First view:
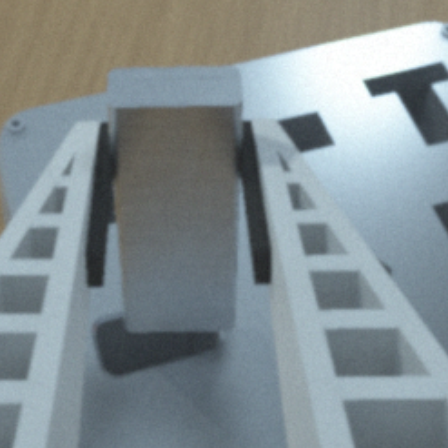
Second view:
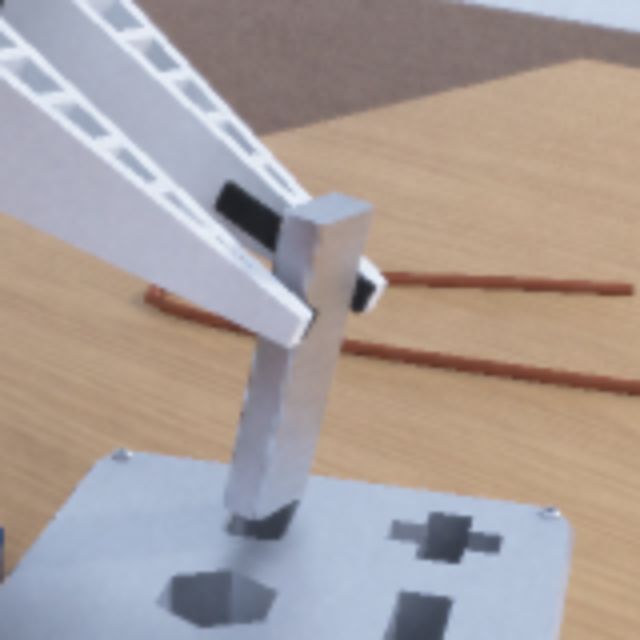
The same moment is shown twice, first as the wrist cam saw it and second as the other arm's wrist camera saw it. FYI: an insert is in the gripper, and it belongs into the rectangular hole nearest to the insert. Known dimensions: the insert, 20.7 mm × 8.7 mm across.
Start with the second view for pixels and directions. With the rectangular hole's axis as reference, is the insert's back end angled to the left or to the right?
right
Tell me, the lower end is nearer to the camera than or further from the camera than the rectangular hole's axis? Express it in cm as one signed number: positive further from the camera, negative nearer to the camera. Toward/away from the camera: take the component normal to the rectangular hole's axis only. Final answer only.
-0.44
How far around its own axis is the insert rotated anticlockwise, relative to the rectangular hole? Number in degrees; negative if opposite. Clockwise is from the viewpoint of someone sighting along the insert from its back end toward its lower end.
-17
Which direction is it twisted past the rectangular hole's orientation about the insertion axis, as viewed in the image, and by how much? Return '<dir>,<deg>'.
clockwise,17
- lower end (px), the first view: [179, 310]
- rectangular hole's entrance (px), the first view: [157, 333]
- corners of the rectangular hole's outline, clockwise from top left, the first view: [91, 322], [205, 292], [224, 344], [107, 377]
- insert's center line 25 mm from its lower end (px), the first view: [177, 223]
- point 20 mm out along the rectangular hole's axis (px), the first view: [162, 280]
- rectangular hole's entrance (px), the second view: [262, 511]
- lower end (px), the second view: [263, 498]
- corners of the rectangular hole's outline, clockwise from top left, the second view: [248, 484], [301, 491], [277, 540], [222, 532]
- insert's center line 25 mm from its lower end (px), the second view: [291, 378]
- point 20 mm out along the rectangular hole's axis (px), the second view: [268, 417]
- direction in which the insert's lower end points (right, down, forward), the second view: [-0.16, 0.83, 0.53]
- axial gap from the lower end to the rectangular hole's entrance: 0.50 cm
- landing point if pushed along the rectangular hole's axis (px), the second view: [262, 521]
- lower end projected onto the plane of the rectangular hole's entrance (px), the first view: [178, 323]
